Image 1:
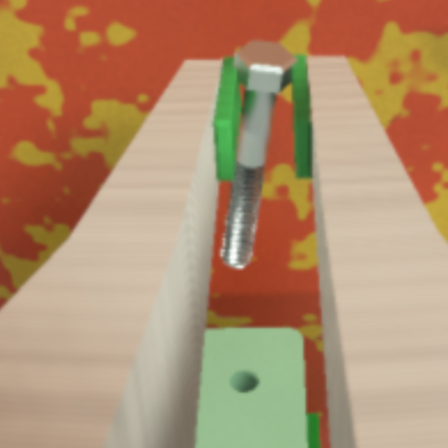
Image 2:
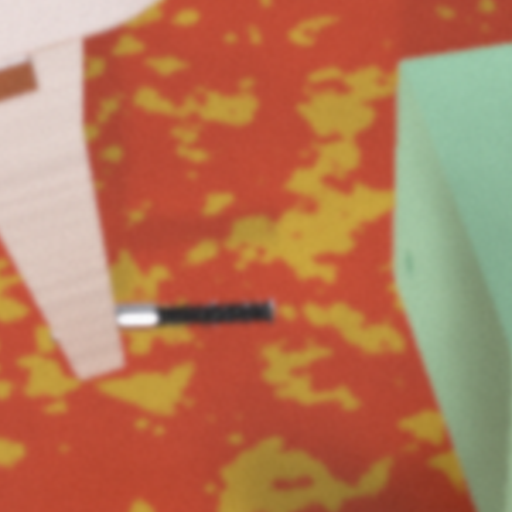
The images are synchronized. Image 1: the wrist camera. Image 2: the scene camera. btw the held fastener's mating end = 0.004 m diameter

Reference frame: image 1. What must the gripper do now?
Swing the held fastener's tail end 9.6 degrees to the left, pivoting on its tip. Shift the held fastener 4.9 mm nearer to the camera. Then slide it straight in.
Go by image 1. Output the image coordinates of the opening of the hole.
(244, 381)
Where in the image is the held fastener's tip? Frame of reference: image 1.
(235, 258)
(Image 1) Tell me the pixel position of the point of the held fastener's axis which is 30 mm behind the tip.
(264, 66)
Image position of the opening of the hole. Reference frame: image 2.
(409, 264)
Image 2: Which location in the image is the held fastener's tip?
(273, 311)
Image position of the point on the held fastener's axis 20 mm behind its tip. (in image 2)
(133, 317)
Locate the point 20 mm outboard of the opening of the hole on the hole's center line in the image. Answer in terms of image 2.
(272, 287)
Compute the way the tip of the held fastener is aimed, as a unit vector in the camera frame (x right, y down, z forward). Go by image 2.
[1.00, -0.04, 0.03]
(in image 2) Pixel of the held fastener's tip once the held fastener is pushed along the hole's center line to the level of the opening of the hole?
(408, 289)
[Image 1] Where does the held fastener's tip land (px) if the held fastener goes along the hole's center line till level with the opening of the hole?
(244, 355)
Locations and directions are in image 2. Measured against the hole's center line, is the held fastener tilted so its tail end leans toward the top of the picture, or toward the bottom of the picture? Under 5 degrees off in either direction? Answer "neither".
up
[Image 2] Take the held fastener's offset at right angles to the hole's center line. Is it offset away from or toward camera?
Away
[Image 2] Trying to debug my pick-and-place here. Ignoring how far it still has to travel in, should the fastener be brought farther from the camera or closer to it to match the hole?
Closer
